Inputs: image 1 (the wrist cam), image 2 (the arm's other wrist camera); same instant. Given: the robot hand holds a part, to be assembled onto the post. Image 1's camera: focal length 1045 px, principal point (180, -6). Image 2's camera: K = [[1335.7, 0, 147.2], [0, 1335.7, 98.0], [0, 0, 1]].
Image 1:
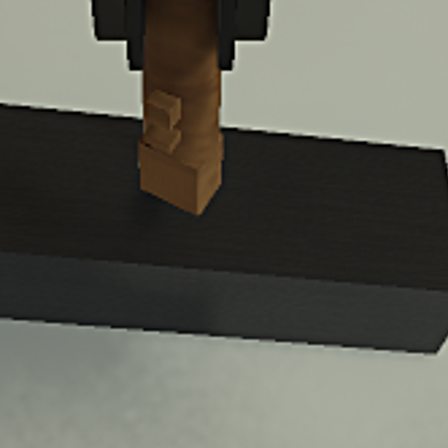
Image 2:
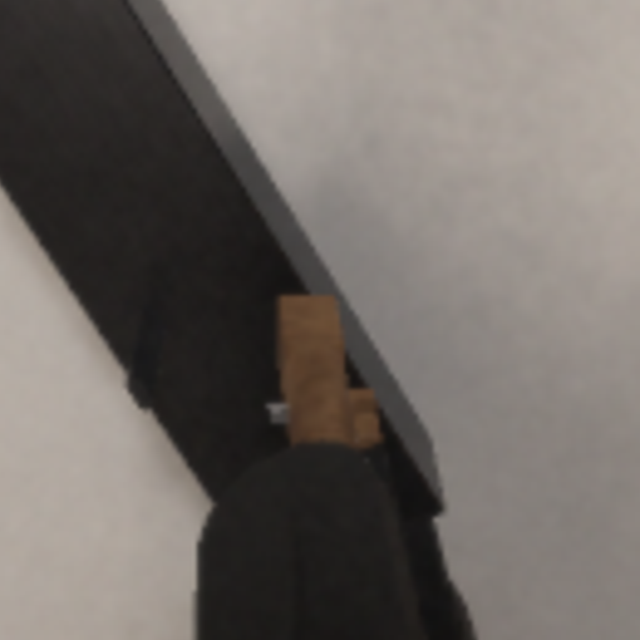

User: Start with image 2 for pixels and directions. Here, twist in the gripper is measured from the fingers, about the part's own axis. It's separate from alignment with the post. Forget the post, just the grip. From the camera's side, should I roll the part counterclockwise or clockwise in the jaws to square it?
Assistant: counterclockwise
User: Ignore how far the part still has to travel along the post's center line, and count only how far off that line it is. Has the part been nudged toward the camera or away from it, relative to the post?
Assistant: Toward it
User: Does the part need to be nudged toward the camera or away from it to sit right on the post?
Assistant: Away from it
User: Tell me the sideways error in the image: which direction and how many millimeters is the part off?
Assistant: Right, 21.6 mm
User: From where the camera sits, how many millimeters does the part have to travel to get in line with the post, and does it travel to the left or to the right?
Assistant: 21.6 mm, to the left
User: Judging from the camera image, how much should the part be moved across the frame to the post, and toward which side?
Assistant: 21.6 mm toward the left
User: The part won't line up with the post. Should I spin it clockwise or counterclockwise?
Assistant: Spin it 30° counterclockwise.
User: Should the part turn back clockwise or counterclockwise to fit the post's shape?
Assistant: counterclockwise
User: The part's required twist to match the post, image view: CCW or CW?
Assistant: CCW
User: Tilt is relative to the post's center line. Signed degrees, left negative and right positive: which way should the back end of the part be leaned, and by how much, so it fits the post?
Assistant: -5°
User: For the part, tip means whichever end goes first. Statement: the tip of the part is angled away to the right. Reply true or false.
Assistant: false
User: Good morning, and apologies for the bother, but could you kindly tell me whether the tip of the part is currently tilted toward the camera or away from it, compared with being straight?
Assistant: Toward
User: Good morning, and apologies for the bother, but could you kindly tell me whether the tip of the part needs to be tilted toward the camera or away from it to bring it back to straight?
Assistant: Away
